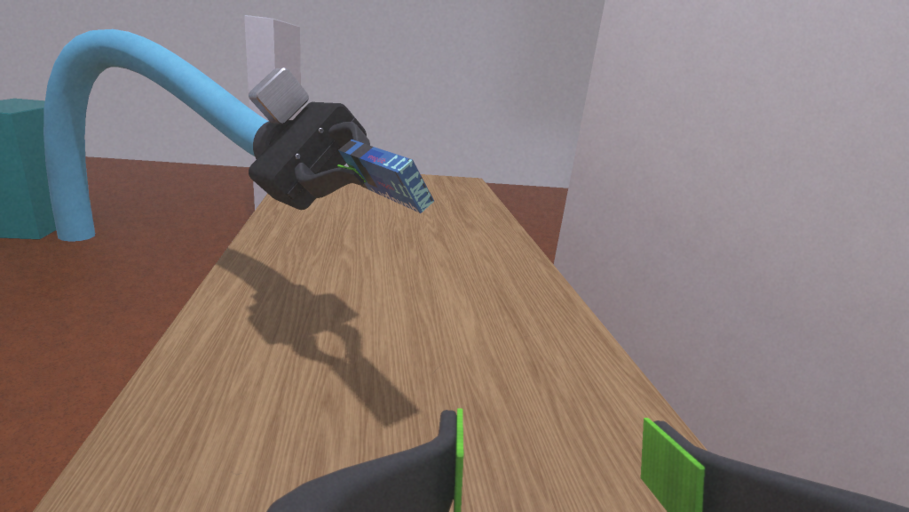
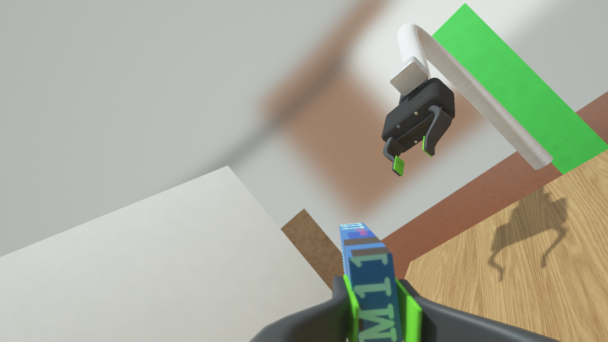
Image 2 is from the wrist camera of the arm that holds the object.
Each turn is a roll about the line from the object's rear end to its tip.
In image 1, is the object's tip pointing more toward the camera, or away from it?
Toward
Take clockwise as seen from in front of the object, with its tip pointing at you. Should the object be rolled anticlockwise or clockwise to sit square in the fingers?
Anticlockwise
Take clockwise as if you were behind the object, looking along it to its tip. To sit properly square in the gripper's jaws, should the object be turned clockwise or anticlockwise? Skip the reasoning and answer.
Clockwise
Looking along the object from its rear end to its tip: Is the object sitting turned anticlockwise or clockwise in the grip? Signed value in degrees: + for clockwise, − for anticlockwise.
-9
